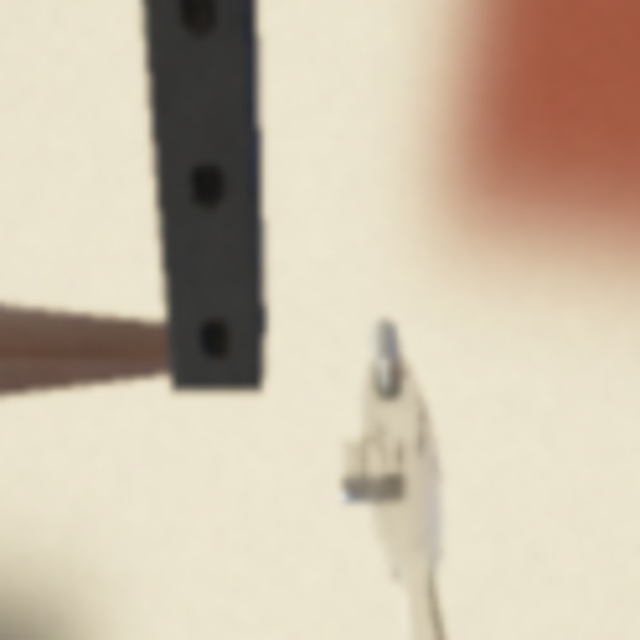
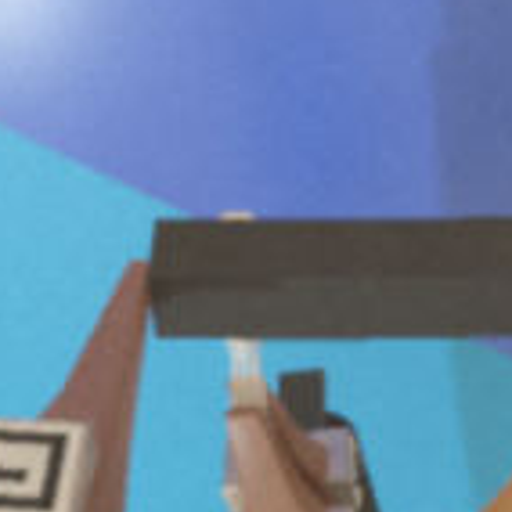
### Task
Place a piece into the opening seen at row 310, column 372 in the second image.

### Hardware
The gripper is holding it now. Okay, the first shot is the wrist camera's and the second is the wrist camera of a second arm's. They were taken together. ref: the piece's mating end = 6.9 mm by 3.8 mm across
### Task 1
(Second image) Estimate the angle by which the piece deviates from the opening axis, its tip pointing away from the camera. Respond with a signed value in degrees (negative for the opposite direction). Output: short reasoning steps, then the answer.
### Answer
Tip at (236, 219)
50 mm back along its center line: (246, 368)
If it were straight, that would be at (245, 381)
The difference has a component of 12.9 px away from the camera
At about 3.55 px/mm, that's 12.9 / 3.55 = 3.6 mm
Its tail end leans asin(3.6 / 50) = 4° that way, so its tip points towards the camera
Answer: -4
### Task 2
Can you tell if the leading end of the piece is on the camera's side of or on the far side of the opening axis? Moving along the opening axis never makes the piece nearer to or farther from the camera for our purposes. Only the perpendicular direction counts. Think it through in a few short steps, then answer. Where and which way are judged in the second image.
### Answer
The second image: tip at (236, 219), opening at (372, 310)
The first image: tip at (383, 336), opening at (208, 186)
Let g be the gap along the axis, d the offset away from the second image's camera, and s the offset to the right in the second image
s ≈ -24.4 mm
In the second image it looks -15.3 mm out along the axis: 0.66 g - 0.75 d - 0.07 s = -15.3
In the first image it looks 26.8 mm across the axis (right is positive): 0.99 d - 0.14 s = 26.8
Solving: g = 1.1 mm, d = 23.6 mm
Answer: Far side
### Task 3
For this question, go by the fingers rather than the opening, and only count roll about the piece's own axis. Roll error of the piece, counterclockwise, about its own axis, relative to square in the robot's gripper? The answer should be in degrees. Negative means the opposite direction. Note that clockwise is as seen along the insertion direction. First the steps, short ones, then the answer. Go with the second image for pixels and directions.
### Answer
Across its tip, its midline runs from (218, 219) to (254, 219)
Square in the fingers, that would run from (218, 219) to (254, 219)
So it's rolled about 0°
Answer: 0
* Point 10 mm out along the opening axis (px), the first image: (202, 232)
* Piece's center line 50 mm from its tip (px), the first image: (420, 612)
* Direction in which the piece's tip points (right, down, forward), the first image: [-0.06, -0.65, 0.76]
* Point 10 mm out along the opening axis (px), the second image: (370, 346)
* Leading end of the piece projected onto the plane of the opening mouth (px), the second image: (236, 215)
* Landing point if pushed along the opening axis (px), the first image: (383, 331)
